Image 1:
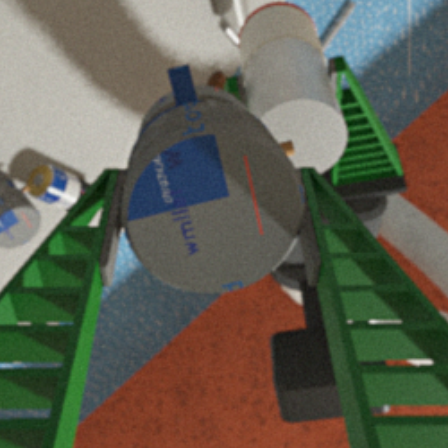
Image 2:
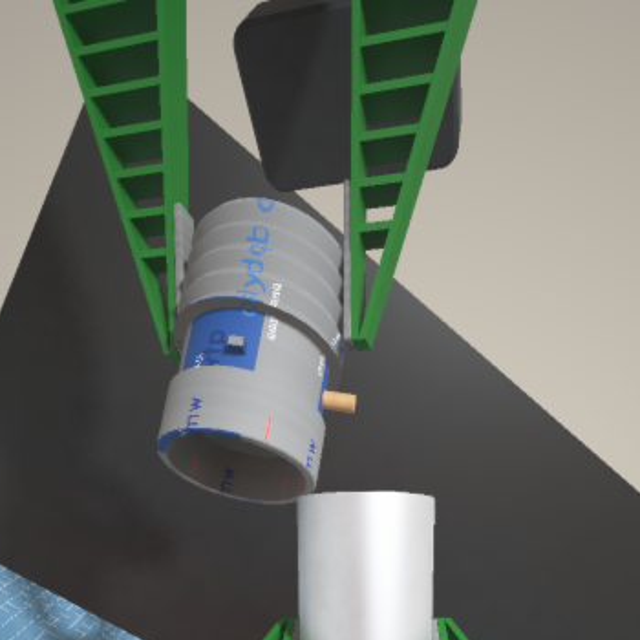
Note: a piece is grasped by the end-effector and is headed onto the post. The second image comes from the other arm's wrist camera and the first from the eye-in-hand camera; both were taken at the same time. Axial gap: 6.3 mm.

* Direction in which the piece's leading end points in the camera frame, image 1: [-0.10, -0.39, 0.91]
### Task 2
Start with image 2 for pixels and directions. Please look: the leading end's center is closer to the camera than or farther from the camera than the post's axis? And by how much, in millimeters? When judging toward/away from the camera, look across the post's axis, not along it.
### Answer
11.2 mm farther
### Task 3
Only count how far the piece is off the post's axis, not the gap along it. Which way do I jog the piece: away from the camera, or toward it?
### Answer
toward
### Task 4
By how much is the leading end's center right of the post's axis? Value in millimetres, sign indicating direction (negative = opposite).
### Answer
-24.8
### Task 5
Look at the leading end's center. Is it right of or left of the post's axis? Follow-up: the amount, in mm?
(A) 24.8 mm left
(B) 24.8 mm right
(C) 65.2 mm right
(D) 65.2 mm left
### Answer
A
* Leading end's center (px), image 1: (198, 146)
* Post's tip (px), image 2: (365, 499)
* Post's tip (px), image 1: (298, 141)
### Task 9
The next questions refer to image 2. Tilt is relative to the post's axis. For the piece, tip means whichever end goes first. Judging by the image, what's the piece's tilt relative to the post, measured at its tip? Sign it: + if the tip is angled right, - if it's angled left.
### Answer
-10°
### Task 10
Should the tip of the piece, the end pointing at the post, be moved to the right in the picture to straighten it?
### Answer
Yes
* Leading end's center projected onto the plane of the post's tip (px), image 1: (198, 133)
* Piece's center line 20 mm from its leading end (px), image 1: (204, 171)
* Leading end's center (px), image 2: (238, 471)
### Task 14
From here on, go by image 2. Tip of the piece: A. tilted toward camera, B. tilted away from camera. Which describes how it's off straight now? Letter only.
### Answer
A
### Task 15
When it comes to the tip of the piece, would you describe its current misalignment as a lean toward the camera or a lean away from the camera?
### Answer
Toward
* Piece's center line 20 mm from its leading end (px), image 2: (255, 380)
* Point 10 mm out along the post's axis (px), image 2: (365, 444)
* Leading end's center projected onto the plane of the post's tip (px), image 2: (239, 503)
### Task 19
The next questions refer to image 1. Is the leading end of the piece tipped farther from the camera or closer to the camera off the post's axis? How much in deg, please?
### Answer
18° farther
